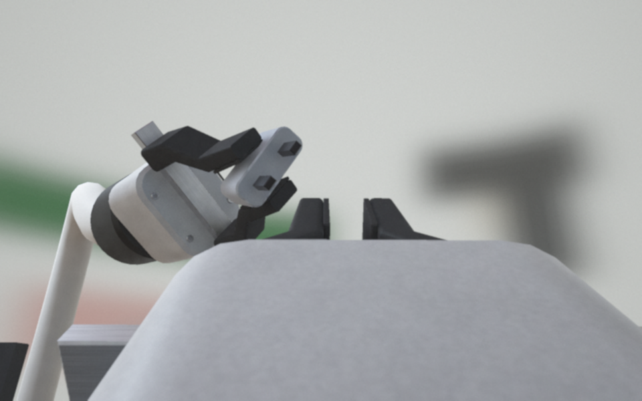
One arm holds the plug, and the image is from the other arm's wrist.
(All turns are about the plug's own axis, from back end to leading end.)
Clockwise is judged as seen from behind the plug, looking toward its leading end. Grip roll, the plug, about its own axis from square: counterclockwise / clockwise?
Clockwise
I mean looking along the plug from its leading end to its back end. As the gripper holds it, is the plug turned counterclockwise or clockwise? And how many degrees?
15° counterclockwise
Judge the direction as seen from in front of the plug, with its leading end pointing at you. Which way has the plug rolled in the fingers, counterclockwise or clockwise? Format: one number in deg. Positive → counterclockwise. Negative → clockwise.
+15
